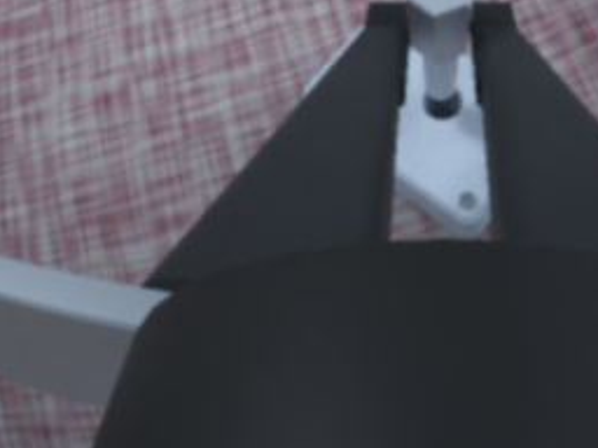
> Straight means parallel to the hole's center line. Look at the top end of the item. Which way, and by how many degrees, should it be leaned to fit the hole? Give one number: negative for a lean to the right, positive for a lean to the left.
+2°
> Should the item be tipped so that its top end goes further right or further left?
left
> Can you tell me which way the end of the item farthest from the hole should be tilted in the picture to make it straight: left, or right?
Left
